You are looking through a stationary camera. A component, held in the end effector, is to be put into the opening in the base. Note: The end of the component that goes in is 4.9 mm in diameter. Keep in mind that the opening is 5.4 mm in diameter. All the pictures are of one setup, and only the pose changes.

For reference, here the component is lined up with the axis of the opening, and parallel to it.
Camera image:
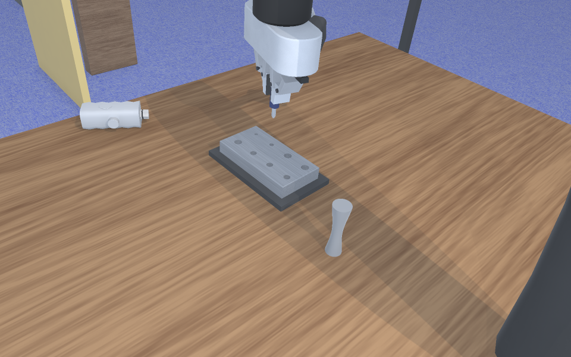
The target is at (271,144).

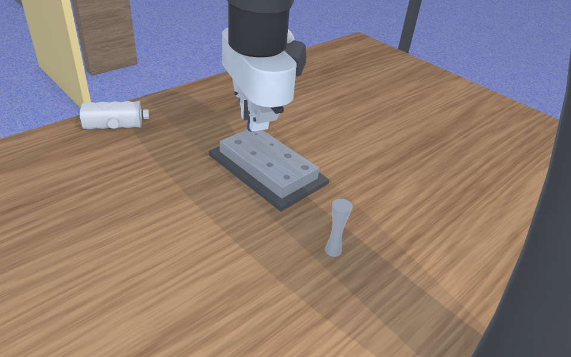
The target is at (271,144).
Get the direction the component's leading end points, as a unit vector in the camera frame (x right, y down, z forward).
[-0.12, 0.53, 0.84]

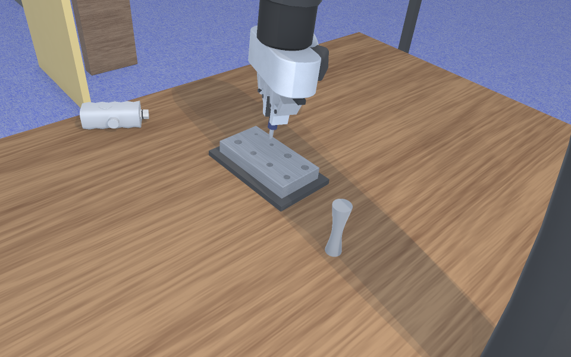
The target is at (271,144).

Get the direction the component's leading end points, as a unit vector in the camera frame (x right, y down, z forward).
[-0.17, 0.82, 0.55]

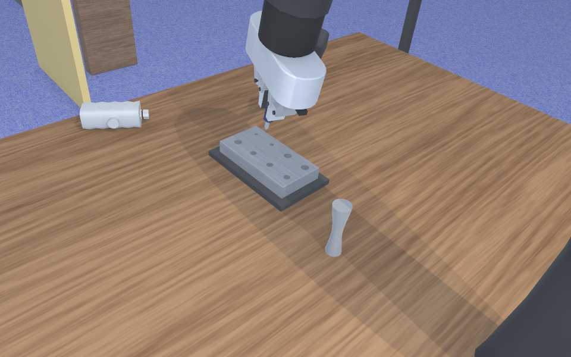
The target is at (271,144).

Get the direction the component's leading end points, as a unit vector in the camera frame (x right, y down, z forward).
[-0.19, 0.66, 0.73]

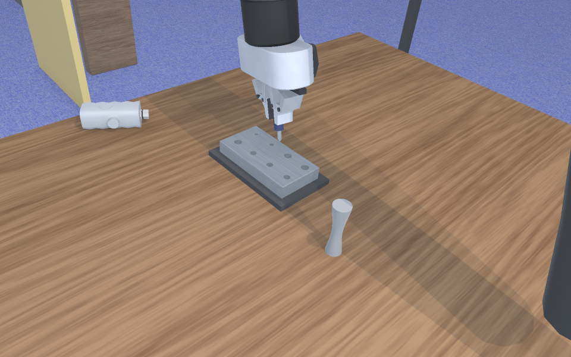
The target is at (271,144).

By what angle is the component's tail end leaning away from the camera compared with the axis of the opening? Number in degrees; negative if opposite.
+9

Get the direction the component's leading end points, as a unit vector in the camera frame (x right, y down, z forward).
[0.07, 0.87, 0.48]

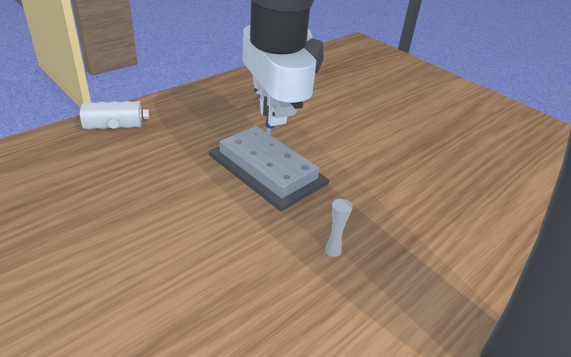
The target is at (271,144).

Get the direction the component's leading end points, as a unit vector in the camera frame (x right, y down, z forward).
[-0.19, 0.69, 0.70]

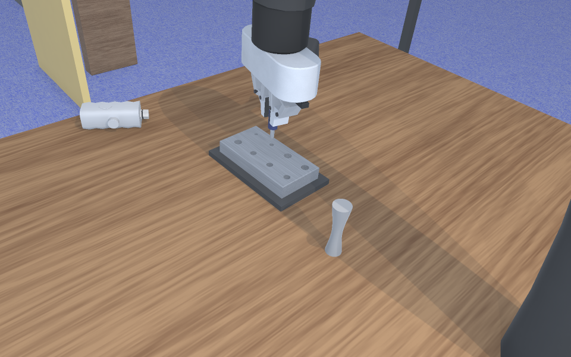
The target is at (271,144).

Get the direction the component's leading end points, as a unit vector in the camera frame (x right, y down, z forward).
[-0.07, 0.78, 0.62]

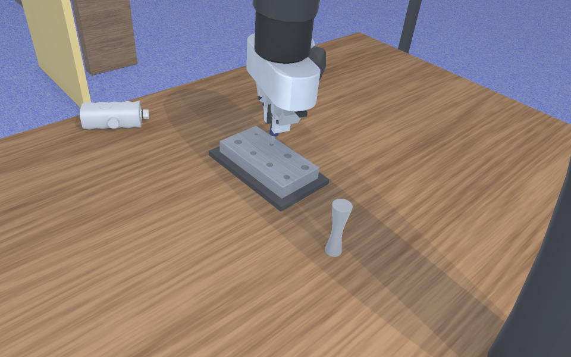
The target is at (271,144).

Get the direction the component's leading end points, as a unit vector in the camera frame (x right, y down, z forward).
[-0.16, 0.75, 0.64]
